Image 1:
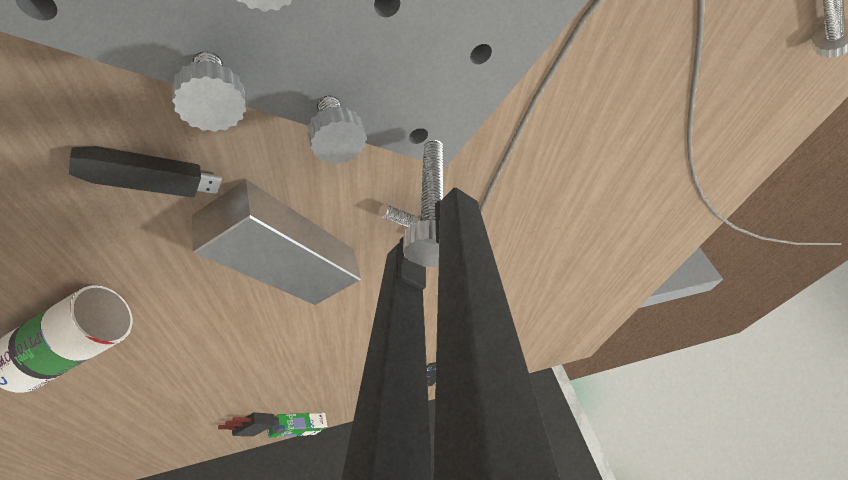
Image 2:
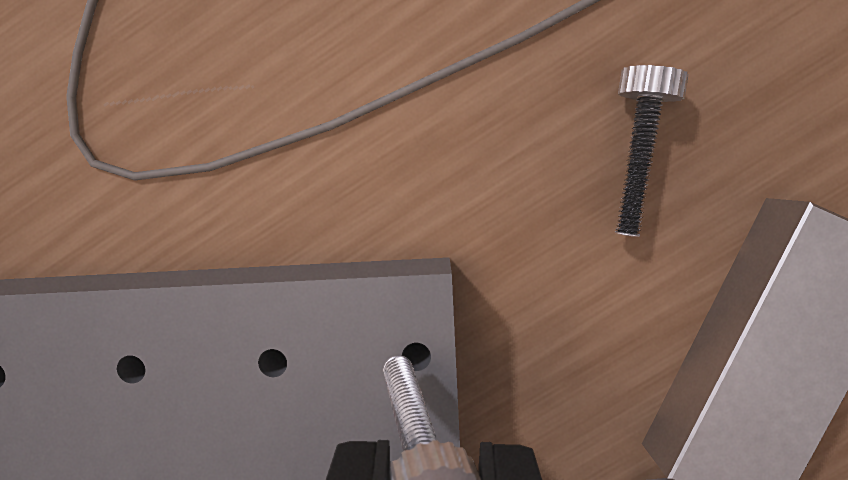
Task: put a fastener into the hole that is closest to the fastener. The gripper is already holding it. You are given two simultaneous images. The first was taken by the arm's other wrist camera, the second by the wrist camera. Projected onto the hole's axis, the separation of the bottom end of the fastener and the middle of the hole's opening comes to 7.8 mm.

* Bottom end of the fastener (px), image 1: x=433, y=145
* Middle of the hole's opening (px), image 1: x=418, y=136
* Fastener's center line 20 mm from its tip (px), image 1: x=432, y=198
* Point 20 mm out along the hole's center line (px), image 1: x=437, y=182
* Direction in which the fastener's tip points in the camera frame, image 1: [0.03, -0.84, 0.54]
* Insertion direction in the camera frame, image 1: [-0.28, -0.79, 0.54]
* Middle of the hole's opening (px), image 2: x=416, y=356
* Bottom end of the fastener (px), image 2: x=397, y=367
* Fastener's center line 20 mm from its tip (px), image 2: x=415, y=430
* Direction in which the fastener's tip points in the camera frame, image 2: [-0.20, -0.33, 0.92]
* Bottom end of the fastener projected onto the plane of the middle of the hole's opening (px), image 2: x=400, y=355
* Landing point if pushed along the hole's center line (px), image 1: x=425, y=128
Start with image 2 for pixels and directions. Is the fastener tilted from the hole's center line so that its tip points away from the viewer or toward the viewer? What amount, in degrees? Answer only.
11° toward
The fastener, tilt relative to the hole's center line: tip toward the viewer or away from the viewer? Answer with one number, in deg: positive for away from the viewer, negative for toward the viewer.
-11
